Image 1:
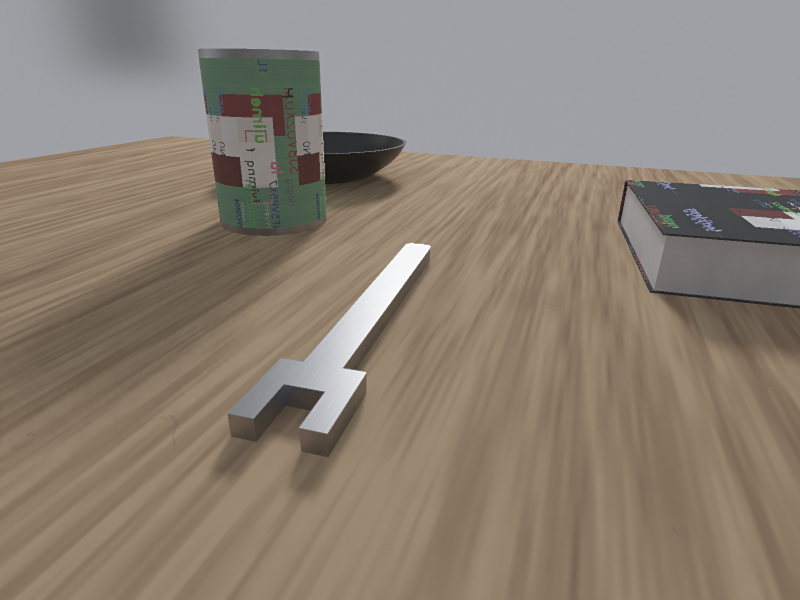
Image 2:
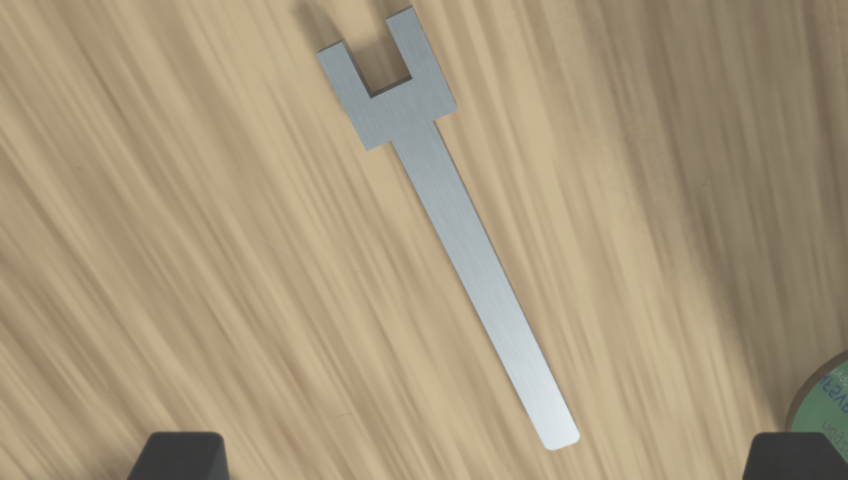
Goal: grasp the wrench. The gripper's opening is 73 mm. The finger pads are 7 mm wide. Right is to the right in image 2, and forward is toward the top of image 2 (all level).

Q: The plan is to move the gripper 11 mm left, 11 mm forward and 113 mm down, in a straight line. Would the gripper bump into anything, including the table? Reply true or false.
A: false
